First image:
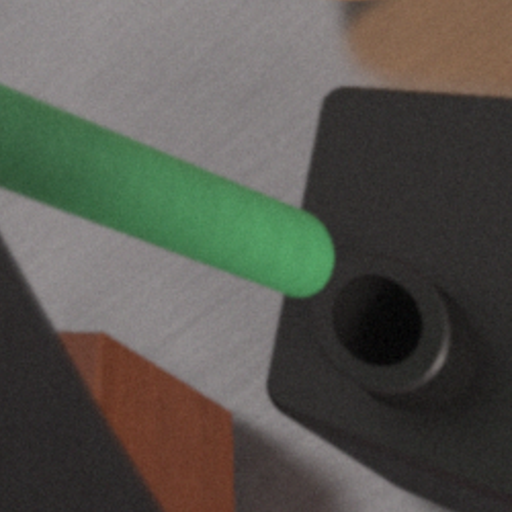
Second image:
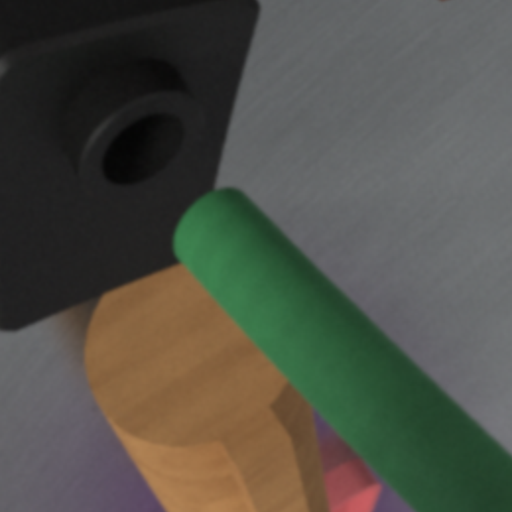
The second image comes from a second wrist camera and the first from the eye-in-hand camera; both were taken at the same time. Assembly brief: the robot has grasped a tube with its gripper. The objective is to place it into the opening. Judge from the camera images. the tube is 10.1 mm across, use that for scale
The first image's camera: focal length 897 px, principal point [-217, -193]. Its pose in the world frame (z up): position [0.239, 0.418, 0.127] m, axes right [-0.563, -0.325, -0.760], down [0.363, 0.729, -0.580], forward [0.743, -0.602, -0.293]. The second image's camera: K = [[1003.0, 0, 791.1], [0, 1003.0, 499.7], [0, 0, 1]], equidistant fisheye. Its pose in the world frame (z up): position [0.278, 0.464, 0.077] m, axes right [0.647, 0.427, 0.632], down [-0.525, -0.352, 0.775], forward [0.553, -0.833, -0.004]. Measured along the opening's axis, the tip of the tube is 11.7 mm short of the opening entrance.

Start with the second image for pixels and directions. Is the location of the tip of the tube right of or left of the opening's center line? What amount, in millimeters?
2 mm right
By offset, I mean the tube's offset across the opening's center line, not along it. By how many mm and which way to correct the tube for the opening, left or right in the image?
2 mm left
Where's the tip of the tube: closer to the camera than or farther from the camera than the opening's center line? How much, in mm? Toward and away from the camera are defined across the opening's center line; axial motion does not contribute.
4 mm farther
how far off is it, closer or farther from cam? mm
farther, 4 mm
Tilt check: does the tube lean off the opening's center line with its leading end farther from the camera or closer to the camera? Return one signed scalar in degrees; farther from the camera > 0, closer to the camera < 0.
7
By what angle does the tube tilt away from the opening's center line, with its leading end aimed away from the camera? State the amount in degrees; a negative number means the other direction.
7
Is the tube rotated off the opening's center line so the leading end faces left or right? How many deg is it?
8° left
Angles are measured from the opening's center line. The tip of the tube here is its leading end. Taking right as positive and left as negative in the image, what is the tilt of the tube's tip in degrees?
-8°
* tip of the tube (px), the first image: [293, 251]
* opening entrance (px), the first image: [375, 319]
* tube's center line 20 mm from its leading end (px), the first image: [176, 205]
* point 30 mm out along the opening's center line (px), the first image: [223, 208]
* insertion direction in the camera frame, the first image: [0.76, 0.58, 0.29]
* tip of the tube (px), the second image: [212, 226]
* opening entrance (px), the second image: [143, 149]
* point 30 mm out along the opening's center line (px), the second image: [268, 351]
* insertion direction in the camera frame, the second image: [-0.63, -0.77, 0.00]
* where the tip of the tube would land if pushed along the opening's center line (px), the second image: [168, 155]
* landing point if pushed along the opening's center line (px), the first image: [348, 292]
